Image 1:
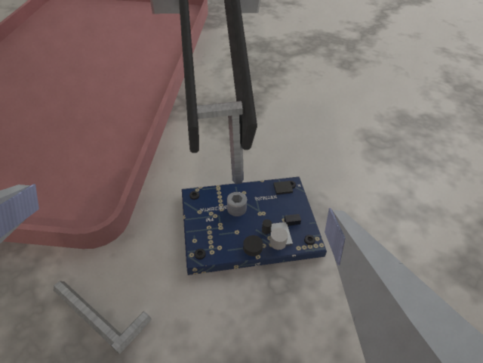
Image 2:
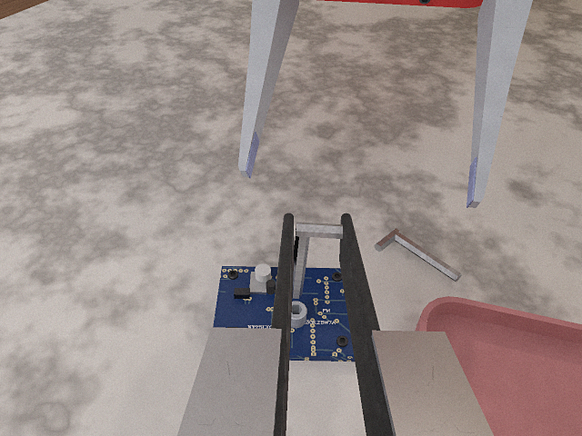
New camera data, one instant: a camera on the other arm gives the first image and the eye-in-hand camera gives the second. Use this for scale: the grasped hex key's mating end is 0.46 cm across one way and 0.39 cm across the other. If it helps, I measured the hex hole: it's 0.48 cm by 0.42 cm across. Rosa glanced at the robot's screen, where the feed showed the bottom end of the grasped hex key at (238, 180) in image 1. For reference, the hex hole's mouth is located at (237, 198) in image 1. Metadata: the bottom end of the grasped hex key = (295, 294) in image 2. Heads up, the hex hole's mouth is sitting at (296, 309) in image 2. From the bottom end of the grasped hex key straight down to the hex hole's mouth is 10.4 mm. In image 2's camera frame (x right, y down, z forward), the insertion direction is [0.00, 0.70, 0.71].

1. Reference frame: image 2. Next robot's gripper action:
Tilt the grasped hex key's upper end 2.5 deg to the left, pivoting on its lower end. Move the grasped hex key 0.5 mm away from the viewer. Then slide it straight in.
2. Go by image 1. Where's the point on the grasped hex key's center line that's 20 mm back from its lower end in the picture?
(236, 141)
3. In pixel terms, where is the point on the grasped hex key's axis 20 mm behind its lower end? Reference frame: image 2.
(299, 258)
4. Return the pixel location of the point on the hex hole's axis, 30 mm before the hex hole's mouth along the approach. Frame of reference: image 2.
(298, 258)
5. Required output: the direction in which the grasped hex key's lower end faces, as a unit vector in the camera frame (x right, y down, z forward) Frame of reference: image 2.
[-0.04, 0.70, 0.71]
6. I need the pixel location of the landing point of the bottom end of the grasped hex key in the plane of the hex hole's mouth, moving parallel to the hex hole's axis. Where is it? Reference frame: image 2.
(295, 310)
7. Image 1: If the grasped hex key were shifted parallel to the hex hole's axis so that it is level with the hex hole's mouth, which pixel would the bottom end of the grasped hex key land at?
(237, 197)
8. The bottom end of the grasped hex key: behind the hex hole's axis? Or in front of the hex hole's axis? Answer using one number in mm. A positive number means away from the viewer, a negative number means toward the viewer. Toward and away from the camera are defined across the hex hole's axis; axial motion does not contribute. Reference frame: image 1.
+0.6
